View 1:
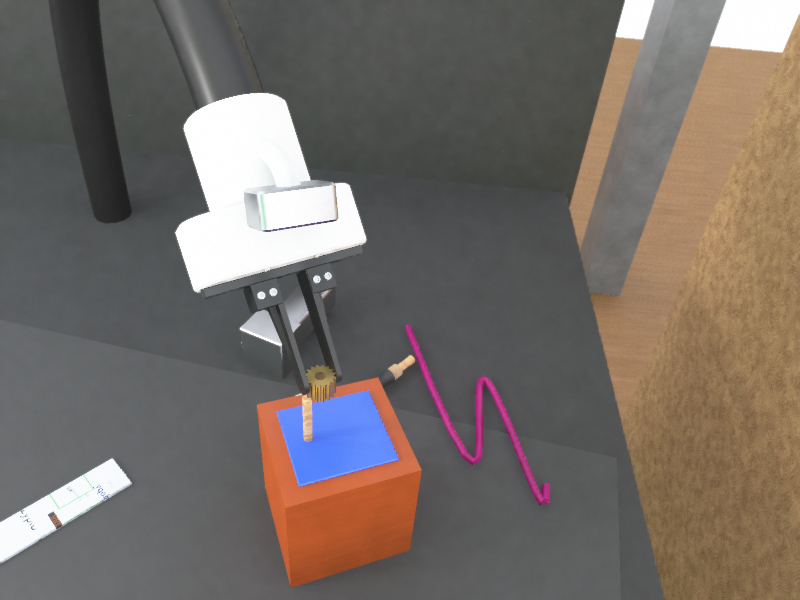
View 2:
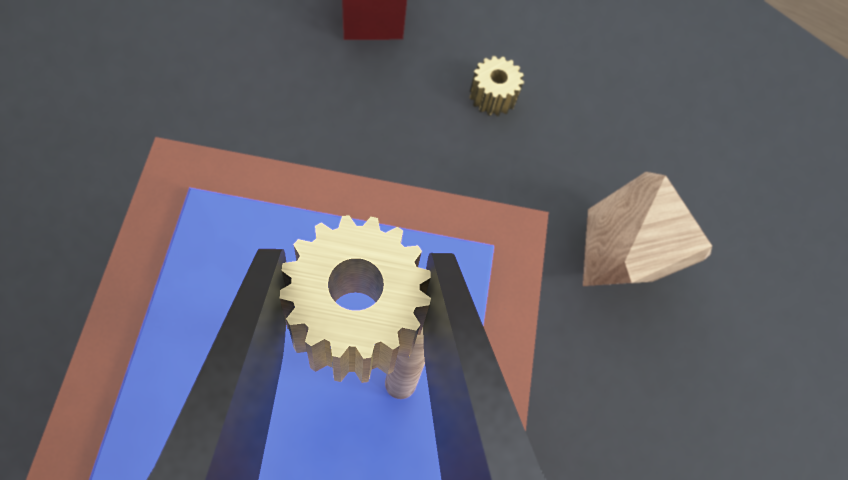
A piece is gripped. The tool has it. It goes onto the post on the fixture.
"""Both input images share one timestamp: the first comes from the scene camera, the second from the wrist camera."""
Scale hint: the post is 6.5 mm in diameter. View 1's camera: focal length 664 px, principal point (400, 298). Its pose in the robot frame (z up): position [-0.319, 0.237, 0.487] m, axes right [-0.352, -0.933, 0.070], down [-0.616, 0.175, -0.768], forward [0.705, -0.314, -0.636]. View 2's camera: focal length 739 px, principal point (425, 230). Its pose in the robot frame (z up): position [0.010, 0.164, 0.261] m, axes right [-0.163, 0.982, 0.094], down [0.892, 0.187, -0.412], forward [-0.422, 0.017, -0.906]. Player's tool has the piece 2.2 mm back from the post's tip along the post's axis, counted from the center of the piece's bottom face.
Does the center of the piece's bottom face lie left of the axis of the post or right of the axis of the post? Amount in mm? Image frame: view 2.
10 mm left
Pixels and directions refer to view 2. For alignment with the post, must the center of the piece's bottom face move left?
No
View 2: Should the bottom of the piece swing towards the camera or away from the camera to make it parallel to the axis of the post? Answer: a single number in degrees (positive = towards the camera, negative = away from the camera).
0
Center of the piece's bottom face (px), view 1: (320, 390)
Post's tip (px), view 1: (307, 397)
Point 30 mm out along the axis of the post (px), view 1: (306, 365)
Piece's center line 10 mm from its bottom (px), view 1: (320, 380)
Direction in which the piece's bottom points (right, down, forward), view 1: [-0.07, 0.77, 0.64]
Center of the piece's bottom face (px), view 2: (355, 315)
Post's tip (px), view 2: (418, 322)
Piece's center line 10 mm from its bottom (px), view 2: (355, 294)
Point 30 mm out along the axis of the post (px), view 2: (439, 247)
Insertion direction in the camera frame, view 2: [-0.09, 0.41, 0.91]
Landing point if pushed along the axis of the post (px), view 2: (355, 320)
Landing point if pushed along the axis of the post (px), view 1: (320, 392)
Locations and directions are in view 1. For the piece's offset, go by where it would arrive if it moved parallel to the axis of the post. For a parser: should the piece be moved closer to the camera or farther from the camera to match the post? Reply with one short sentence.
It should be moved closer to the camera.
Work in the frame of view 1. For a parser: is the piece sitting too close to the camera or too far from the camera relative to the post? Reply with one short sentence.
It is too far from the camera.
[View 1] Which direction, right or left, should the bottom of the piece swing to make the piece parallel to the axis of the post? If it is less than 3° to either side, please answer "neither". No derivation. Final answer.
neither
